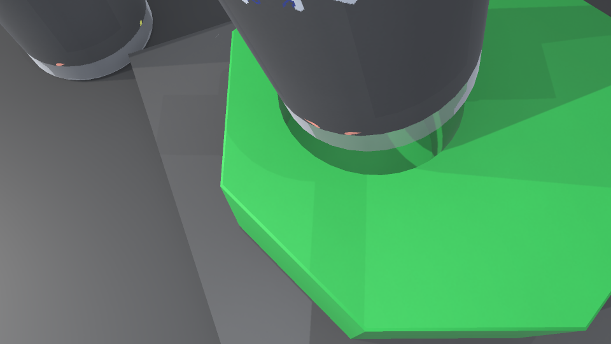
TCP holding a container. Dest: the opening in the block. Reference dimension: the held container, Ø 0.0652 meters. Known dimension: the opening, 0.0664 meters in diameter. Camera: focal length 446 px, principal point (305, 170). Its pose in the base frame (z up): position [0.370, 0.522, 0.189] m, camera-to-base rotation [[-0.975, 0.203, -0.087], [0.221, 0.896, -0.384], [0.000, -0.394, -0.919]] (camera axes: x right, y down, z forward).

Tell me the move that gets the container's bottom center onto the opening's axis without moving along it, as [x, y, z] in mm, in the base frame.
[0.2, 1.9, 0.0]
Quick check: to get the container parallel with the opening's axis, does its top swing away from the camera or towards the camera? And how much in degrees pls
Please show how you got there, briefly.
Bottom at (374, 63)
20 mm back along its center line: (366, 24)
If it were straight, that would be at (384, 21)
The difference has a component of 5.1 px towards the camera
At about 2.7 px/mm, that's 5.1 / 2.7 = 1.9 mm
Its top leans asin(1.9 / 20) = 5° that way, so its bottom points away from the camera
=> 5° away
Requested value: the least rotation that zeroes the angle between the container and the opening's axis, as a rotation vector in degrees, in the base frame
[-2, -15, 0]
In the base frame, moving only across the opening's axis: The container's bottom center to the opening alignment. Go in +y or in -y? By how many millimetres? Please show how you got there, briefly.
Move right ≈ 0.7 mm, along [-0.89, 0.46, 0.00]
Move away from the camera ≈ -1.8 mm, along [-0.46, -0.89, 0.00]
y: 0.7 × 0.46 + -1.8 × -0.89 = 1.9 mm
=> 1.9 mm +y
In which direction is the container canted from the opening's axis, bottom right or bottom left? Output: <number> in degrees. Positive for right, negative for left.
15
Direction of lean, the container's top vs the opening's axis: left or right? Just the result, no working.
left
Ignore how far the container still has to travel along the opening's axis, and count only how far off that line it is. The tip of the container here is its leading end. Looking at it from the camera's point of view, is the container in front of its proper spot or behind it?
behind
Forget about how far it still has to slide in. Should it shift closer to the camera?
Yes
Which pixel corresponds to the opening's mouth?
(370, 89)
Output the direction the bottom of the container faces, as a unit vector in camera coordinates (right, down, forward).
[0.27, 0.35, 0.90]
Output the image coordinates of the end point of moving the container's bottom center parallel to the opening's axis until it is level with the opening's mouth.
(369, 84)
